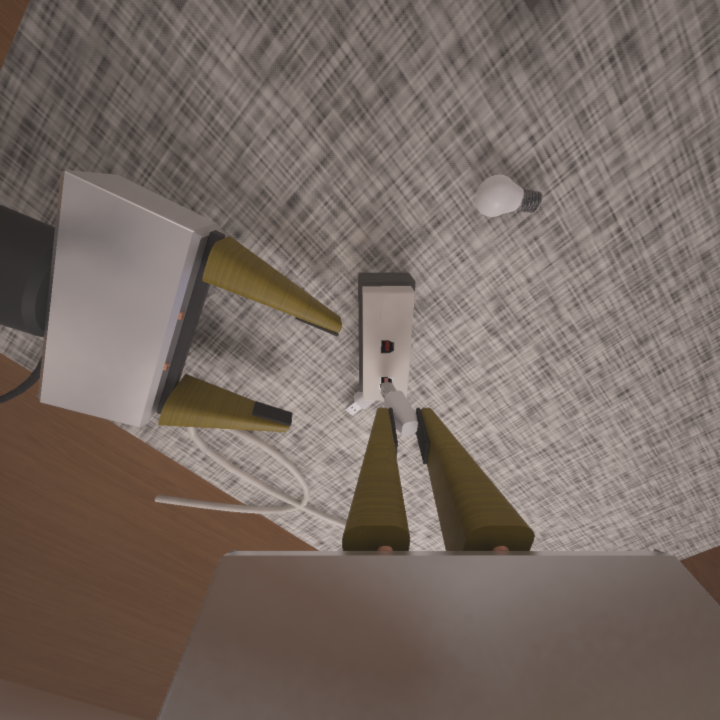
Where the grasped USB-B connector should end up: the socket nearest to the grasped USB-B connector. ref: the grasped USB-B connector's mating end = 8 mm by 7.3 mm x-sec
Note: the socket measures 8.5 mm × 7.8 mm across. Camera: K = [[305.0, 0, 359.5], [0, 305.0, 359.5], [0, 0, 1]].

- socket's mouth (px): (386, 382)

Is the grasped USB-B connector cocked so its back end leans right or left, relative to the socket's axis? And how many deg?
right, 14.8 degrees
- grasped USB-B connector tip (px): (386, 387)
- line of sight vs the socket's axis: 31.6 degrees
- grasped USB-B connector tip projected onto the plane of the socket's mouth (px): (385, 381)
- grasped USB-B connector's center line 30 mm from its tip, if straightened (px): (390, 416)
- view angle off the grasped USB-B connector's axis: 44.0 degrees
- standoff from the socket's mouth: 0.7 cm

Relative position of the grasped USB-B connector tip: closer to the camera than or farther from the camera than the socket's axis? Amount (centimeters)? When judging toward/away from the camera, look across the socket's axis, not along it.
closer, 0.1 cm

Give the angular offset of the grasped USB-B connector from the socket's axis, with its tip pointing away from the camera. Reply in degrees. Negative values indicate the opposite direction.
-9.6

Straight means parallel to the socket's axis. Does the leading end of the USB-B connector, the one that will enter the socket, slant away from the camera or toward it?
toward
